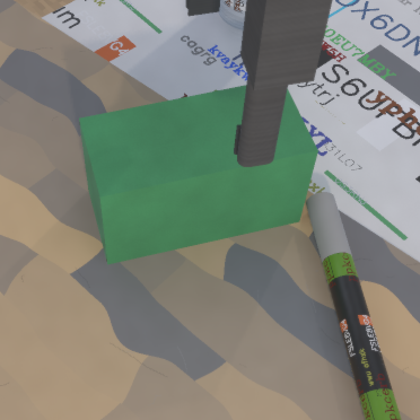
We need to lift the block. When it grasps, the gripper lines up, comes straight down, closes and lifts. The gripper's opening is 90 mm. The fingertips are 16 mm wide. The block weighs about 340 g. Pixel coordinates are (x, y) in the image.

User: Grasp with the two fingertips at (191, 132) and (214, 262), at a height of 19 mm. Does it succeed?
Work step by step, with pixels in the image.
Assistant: Way in: clear.
The fingers overlap it by 45 mm from their tips.
Width at the pads: 54 mm
Once gripped, the pads press on it about 5° from head-on.
Weight: about 340 g
Center of mass: (193, 172), 4 mm horizontally from the middle of where it's gripped
The pads can hold that.
Answer: Yes.
